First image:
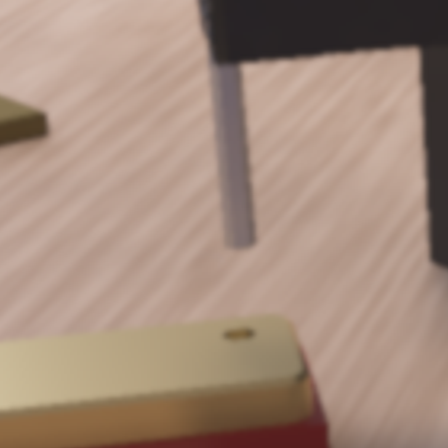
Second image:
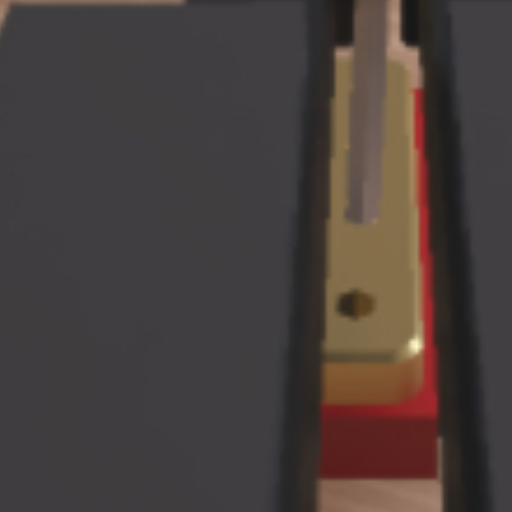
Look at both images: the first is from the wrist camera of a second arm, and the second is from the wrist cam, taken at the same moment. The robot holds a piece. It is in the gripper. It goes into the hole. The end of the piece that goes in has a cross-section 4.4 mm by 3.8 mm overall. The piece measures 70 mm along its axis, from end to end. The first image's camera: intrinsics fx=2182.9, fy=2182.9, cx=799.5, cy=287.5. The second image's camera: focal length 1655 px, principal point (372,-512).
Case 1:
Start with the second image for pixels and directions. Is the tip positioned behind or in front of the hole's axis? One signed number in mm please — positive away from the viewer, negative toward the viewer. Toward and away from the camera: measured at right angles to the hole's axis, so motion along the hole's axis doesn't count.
-1.3
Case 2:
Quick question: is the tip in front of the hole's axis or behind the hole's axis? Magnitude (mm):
1.3 mm in front
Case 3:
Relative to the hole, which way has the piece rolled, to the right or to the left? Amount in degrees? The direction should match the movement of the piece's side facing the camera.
Unclear from this view: somewhere between 8° left and 21° right. A closer look or another angle would help.
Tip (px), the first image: (241,246)
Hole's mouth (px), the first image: (239,334)
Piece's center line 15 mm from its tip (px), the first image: (231,141)
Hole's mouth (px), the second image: (355,304)
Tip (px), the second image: (362,215)
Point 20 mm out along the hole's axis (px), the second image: (353,149)
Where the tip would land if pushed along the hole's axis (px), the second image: (363,312)
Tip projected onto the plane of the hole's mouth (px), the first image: (248,330)
